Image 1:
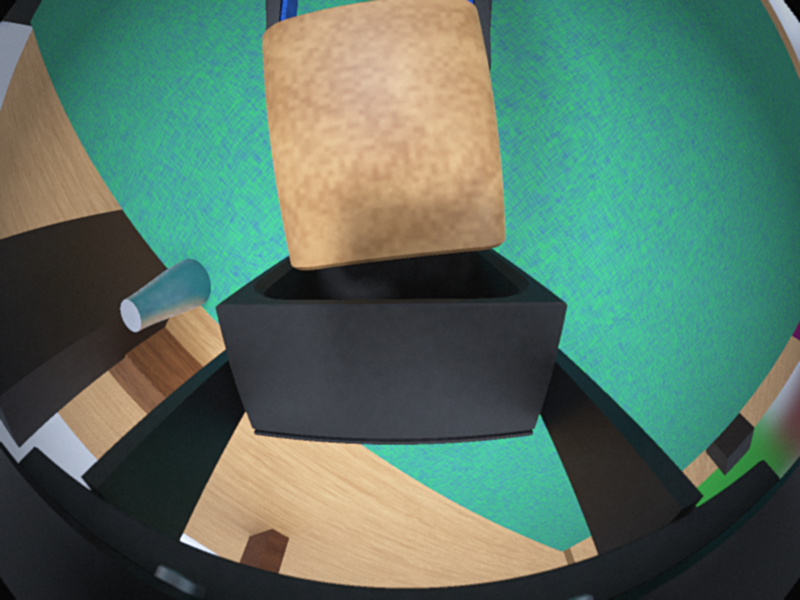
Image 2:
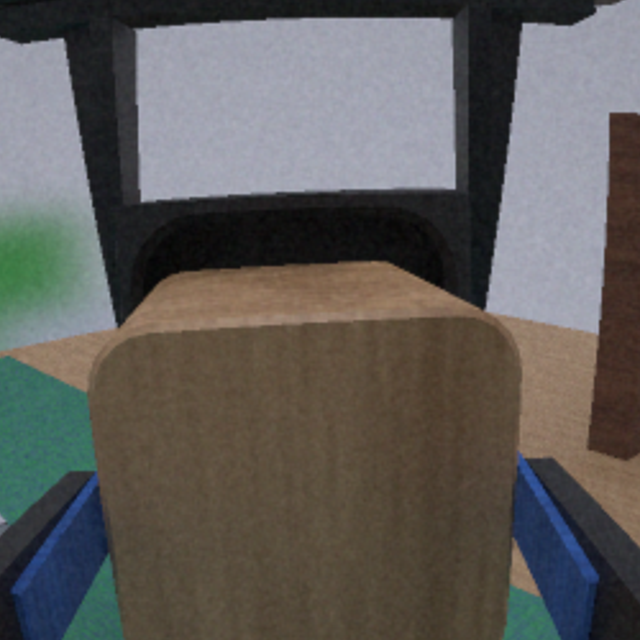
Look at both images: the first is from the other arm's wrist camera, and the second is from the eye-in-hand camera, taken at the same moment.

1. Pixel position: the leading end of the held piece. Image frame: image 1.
[398, 238]
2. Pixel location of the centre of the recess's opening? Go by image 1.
[392, 259]
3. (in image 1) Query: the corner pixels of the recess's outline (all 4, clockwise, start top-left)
[244, 296], [317, 243], [472, 241], [537, 294]
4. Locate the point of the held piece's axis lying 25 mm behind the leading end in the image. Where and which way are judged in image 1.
[386, 147]
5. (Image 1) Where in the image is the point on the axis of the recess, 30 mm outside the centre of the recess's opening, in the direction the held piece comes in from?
[390, 145]
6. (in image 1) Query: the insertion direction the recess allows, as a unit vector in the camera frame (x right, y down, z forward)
[0.01, 0.93, 0.35]
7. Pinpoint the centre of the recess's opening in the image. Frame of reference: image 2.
[296, 370]
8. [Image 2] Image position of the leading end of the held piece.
[287, 398]
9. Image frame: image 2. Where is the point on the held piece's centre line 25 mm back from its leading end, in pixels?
[296, 441]
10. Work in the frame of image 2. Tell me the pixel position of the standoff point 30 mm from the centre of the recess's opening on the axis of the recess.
[288, 420]
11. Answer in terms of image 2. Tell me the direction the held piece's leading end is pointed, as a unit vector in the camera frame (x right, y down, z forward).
[-0.08, -0.31, 0.95]
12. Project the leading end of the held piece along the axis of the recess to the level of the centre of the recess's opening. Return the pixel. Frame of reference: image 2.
[288, 390]
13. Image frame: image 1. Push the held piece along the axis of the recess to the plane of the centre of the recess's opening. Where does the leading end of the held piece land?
[398, 256]
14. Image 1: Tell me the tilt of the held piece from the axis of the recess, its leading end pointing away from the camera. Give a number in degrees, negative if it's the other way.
1
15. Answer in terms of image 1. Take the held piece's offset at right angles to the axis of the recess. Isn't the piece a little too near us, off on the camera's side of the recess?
No
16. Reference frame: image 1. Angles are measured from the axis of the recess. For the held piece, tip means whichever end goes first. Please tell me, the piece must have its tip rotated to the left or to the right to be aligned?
To the left.
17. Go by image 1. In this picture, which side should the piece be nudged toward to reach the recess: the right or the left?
It should be nudged toward the left.
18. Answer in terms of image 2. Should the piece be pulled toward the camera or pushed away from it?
pulled
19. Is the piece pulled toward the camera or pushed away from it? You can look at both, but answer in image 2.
pushed
